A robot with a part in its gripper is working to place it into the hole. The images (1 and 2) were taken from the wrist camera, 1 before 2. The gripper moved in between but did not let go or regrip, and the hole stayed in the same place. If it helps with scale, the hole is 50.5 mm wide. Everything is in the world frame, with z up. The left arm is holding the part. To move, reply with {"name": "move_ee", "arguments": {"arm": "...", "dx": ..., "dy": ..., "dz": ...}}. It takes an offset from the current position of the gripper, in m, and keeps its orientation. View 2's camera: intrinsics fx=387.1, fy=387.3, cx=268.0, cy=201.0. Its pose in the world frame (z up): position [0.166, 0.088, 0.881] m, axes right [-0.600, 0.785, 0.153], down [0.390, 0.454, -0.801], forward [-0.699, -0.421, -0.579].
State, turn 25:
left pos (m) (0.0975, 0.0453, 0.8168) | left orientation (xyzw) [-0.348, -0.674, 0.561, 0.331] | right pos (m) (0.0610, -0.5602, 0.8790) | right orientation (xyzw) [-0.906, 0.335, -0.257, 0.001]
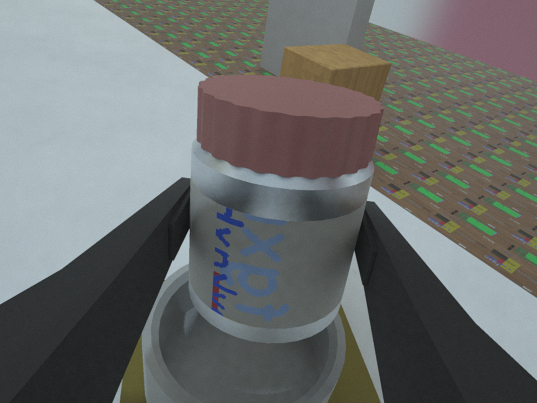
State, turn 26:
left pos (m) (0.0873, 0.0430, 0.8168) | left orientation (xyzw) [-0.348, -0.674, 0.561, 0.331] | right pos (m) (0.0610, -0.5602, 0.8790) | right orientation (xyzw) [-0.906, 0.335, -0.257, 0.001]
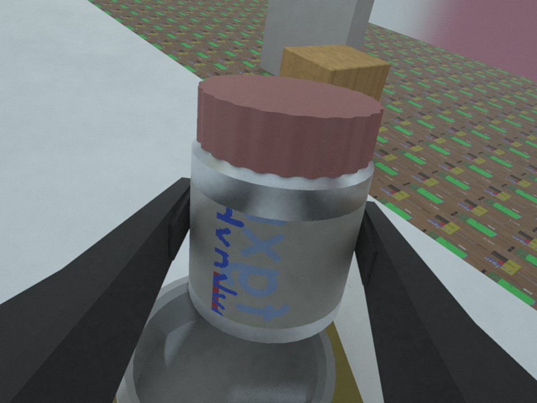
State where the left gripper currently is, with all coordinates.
(0.0873, 0.0430, 0.8168)

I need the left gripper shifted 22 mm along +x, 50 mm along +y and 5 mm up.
{"name": "move_ee", "arguments": {"arm": "left", "dx": 0.0220, "dy": 0.0500, "dz": 0.0050}}
